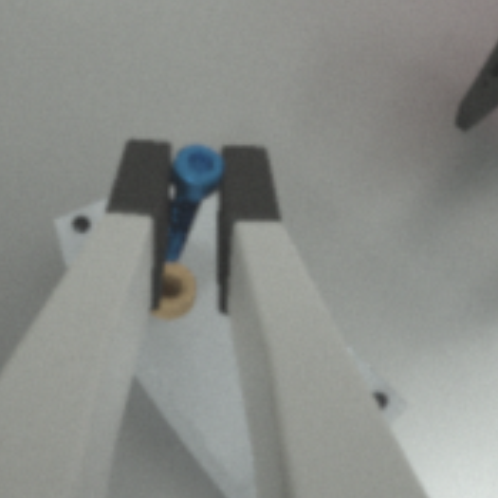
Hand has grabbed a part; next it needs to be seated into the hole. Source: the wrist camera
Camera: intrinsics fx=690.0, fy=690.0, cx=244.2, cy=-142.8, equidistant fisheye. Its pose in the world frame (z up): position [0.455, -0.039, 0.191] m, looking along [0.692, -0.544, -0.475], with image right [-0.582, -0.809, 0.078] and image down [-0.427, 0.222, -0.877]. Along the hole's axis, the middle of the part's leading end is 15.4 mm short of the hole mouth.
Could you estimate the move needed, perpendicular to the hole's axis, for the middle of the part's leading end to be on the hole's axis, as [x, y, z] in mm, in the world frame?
[-0.3, 0.1, 0.0]
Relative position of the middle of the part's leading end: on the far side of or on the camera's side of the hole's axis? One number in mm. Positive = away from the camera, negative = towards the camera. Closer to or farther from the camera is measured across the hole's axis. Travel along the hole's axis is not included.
0.3
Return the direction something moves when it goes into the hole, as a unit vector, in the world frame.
[0.00, 0.00, -1.00]
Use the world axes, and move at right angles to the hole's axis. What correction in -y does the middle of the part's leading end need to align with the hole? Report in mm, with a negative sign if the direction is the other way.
-0.1
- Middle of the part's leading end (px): (167, 252)
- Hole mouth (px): (168, 283)
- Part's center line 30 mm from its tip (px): (193, 181)
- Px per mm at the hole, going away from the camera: 3.6
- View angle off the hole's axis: 26°
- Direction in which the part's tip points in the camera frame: [-0.24, 0.85, 0.46]
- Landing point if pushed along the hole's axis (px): (168, 282)
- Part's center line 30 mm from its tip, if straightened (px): (167, 177)
